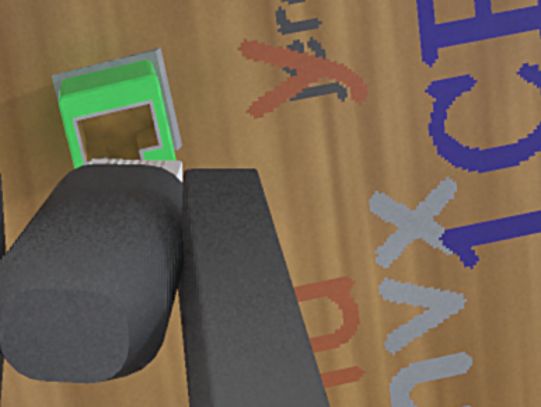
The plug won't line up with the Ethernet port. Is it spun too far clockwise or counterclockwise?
It's spun 13° too far clockwise.

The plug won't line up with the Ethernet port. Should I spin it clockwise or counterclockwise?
Spin it 13° counterclockwise.

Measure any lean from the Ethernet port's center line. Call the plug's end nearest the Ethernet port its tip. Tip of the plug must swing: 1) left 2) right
1

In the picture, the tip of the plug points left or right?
right

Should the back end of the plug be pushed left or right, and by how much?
Right, 9°

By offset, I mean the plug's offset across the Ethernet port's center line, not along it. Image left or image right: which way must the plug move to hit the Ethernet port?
Image left
